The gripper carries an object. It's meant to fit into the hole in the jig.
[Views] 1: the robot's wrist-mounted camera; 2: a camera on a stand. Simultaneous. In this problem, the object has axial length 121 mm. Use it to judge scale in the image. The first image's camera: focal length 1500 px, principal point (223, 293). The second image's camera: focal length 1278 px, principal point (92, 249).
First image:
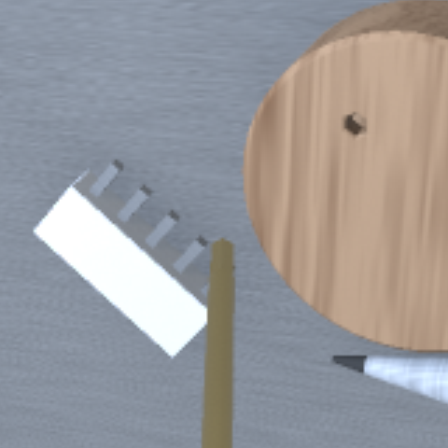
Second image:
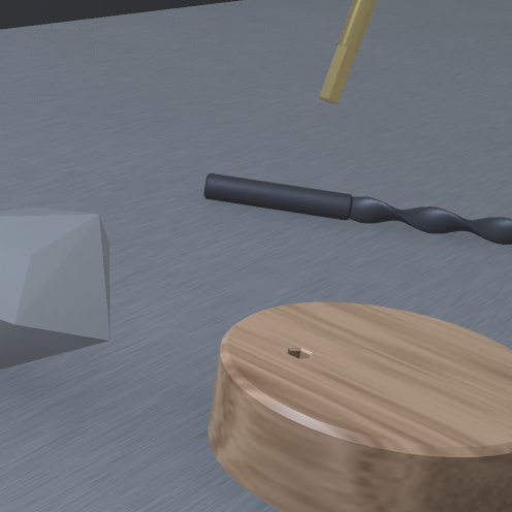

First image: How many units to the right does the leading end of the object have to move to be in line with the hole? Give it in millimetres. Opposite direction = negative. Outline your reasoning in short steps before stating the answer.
Tip at (222, 248), hole at (355, 125)
Gap along the axis ≈ 51.1 mm
Pushed straight in, it lands at (327, 122)
Its miss has a component of 28.8 px to the left
Scale that way ≈ 5.28 px/mm
Offset = 28.8 / 5.28 = 5.5 mm
So: 5.5

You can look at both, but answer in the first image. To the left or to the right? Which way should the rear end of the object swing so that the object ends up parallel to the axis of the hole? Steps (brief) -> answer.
Tip at (222, 248)
50 mm back along its center line: (217, 435)
If it were straight, that would be at (77, 422)
The difference has a component of 132.4 px to the right
At about 7.29 px/mm, that's 132.4 / 7.29 = 18.2 mm
Its rear end leans asin(18.2 / 50) = 21° that way, so its tip points to the left
So: left

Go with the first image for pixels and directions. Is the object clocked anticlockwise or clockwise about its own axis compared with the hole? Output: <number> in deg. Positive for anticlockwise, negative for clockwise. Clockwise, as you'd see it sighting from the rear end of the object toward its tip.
0

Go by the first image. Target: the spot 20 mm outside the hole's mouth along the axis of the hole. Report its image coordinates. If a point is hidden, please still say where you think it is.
(320, 170)

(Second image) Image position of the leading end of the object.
(328, 101)

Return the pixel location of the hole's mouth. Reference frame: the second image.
(299, 353)

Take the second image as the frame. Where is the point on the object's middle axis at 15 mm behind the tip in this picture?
(357, 21)

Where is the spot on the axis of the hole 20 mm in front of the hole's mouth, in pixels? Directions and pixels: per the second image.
(316, 257)

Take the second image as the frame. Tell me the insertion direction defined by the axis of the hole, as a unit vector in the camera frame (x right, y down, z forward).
[-0.10, 0.93, 0.34]

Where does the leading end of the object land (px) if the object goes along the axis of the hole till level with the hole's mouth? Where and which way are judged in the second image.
(284, 360)

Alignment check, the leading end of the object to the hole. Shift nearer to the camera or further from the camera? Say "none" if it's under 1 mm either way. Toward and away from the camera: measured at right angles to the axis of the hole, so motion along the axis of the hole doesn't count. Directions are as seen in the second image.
further

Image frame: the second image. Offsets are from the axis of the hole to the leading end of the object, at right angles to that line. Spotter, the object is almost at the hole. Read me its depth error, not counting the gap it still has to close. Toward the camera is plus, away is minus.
+4.8 mm

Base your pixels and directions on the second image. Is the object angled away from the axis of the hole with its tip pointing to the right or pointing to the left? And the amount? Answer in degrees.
left, 10°
